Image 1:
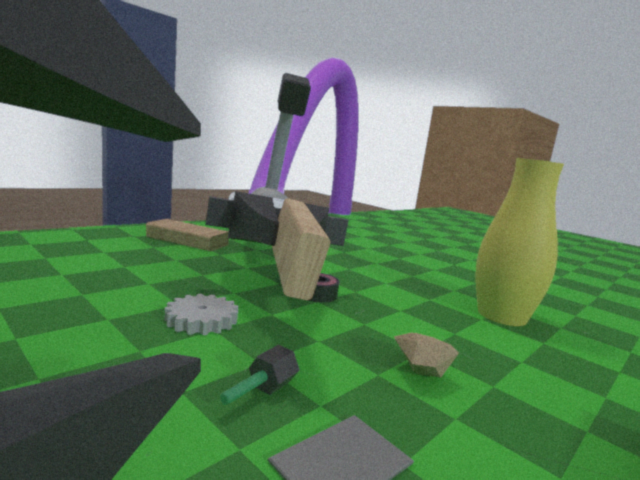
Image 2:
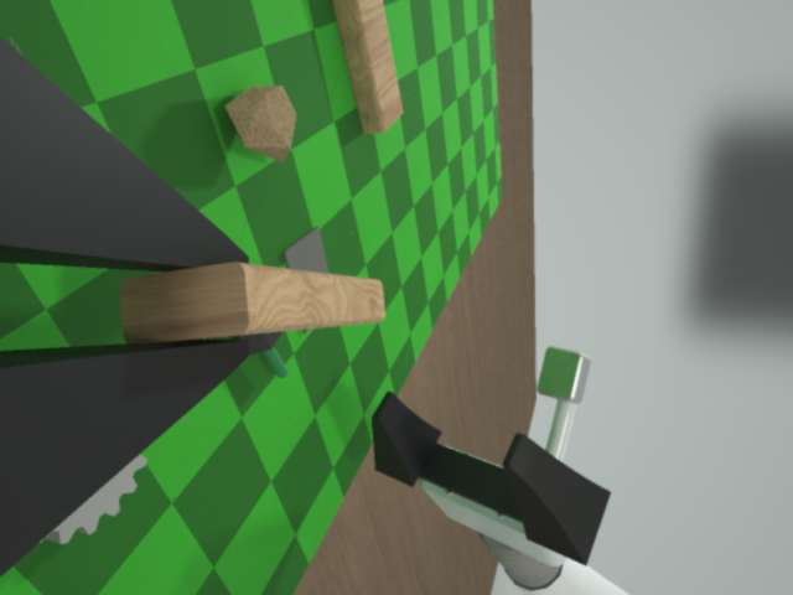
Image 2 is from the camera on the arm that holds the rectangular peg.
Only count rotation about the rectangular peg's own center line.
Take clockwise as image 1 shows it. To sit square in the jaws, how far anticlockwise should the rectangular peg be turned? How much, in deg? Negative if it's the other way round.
6

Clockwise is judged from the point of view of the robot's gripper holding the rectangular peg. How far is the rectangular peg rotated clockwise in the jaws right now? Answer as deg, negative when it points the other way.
-6
